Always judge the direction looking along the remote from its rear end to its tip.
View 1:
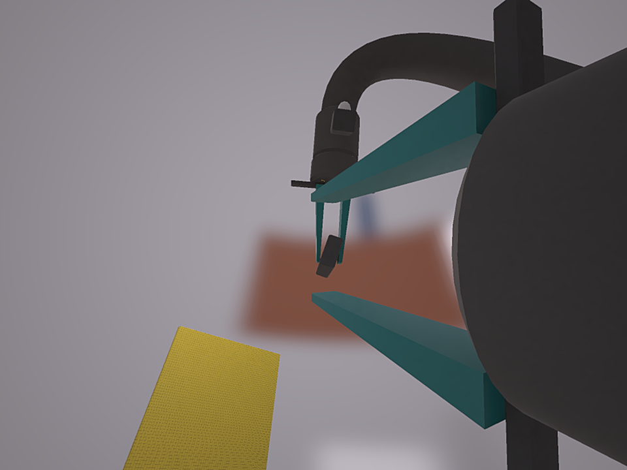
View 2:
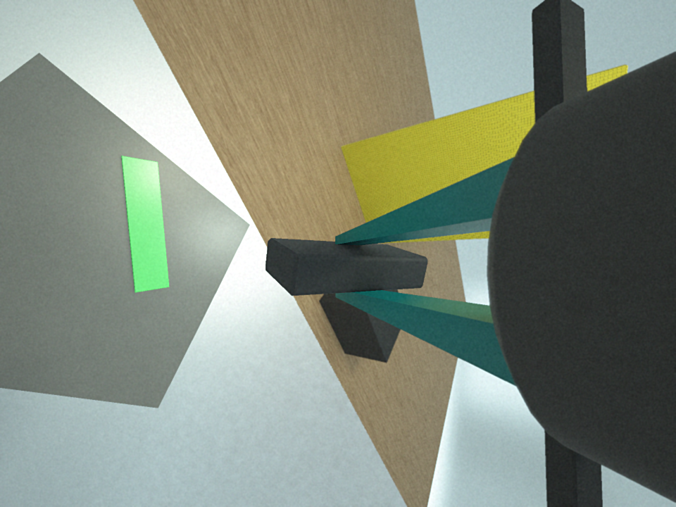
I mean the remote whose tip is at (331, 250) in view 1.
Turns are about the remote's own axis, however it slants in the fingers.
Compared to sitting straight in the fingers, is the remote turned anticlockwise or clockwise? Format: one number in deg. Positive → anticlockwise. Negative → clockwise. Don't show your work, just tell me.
+16
